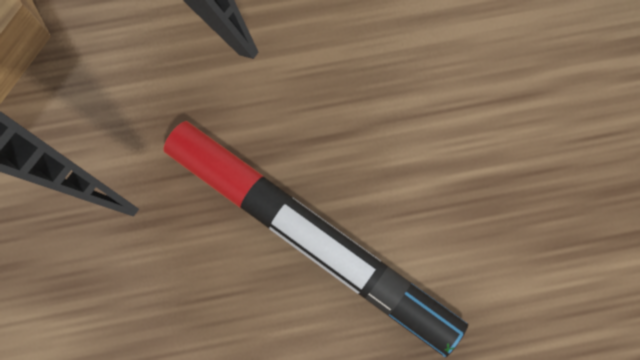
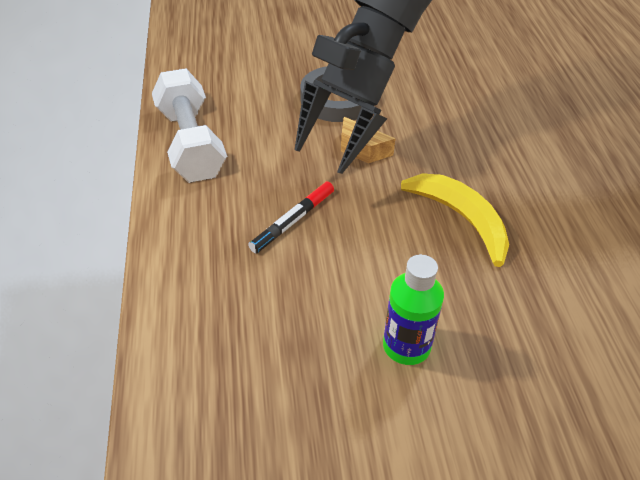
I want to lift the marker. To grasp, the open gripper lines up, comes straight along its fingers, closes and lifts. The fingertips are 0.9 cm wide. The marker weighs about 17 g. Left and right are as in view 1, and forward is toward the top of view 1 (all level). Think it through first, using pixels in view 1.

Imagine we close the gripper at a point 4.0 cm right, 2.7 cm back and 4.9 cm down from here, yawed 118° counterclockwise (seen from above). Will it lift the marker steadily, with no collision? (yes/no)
Open fingertips: (236, 224) and (392, 242)
Their height above the table: 1.4 cm
Way in: clear.
The fingers overlap it by 0.6 cm from their tips.
They meet a corner or a slope.
That's too steep for friction to hold.
Answer: no
